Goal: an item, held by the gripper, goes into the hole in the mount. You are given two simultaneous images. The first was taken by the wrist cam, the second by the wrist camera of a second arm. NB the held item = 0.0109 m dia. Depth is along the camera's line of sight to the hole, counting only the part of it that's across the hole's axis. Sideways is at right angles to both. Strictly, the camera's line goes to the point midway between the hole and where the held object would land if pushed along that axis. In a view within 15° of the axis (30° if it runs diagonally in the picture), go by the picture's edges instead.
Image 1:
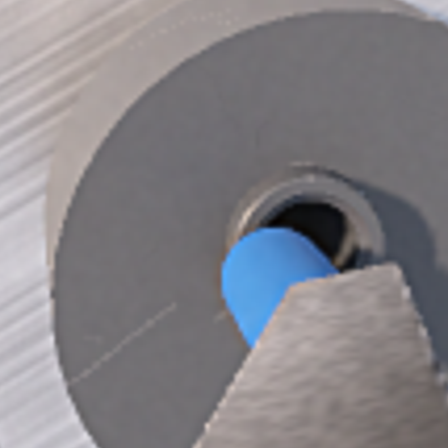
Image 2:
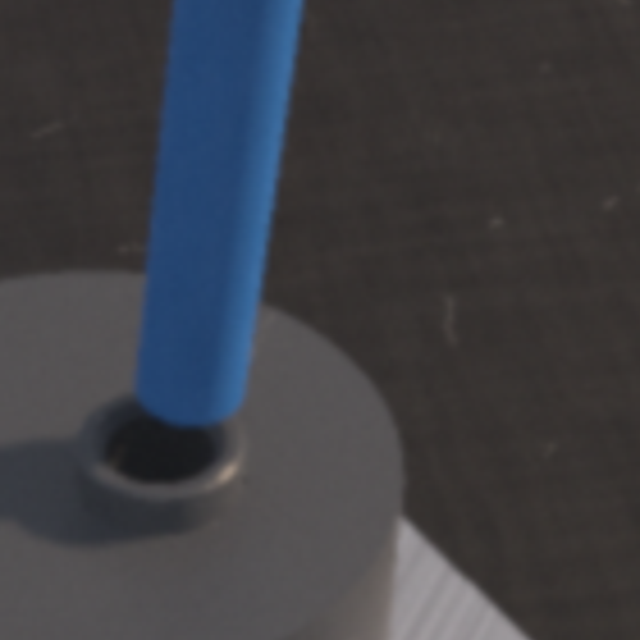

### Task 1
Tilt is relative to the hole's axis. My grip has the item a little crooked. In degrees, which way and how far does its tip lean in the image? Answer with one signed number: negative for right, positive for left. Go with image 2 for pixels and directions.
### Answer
4.8°

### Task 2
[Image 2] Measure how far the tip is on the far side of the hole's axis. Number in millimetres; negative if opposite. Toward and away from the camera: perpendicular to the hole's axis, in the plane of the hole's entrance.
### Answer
4.1

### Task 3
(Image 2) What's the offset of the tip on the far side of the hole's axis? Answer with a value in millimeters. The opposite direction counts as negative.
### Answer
4.1

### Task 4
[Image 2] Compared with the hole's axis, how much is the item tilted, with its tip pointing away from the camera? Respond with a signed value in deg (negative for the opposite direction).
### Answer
4.5

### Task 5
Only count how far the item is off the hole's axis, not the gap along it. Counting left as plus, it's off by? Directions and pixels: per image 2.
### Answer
-2.8 mm

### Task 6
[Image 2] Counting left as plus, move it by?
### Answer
2.8 mm

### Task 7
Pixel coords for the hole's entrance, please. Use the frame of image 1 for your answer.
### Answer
(311, 252)

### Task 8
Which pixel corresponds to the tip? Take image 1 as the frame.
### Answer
(271, 276)

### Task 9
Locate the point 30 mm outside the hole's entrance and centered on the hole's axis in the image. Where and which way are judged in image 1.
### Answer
(374, 349)

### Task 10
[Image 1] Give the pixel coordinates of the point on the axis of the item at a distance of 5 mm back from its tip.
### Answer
(278, 285)

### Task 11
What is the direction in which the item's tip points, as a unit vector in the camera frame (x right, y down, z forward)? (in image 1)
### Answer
[-0.21, -0.07, 0.98]

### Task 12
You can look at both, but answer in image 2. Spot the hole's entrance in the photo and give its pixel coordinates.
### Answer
(159, 440)

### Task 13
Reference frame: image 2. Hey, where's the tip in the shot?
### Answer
(188, 396)

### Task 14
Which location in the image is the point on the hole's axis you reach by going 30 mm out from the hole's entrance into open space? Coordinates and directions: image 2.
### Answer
(160, 177)

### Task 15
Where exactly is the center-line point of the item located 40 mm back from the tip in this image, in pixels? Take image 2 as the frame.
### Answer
(231, 52)

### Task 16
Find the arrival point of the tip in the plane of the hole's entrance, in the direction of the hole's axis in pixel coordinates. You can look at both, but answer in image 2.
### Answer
(187, 414)

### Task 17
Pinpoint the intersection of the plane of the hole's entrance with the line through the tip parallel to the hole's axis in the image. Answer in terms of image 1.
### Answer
(268, 270)
